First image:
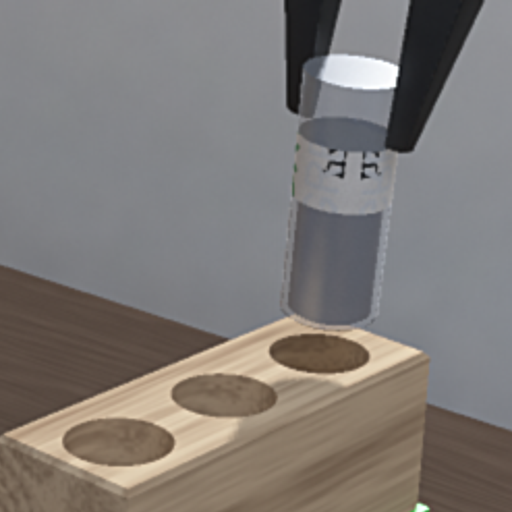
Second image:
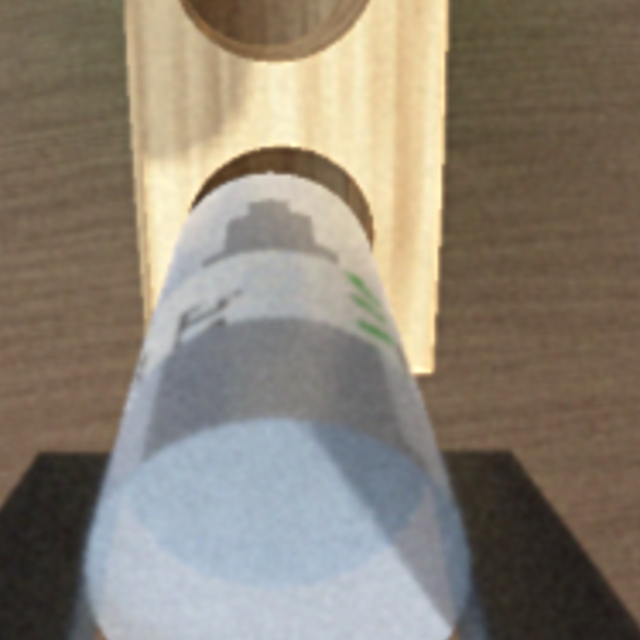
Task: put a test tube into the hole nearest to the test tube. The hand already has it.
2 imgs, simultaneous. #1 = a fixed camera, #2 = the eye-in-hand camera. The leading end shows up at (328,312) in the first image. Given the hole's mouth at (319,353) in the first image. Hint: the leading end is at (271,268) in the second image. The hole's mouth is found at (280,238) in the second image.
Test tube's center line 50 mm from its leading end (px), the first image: (347,147)
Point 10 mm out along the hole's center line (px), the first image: (321,321)
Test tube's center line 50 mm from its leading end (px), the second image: (275,443)
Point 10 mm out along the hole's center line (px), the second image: (284,258)
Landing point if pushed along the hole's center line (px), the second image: (266,241)
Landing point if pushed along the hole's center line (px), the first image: (325,355)
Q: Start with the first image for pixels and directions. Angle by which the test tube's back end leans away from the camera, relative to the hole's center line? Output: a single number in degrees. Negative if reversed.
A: -2
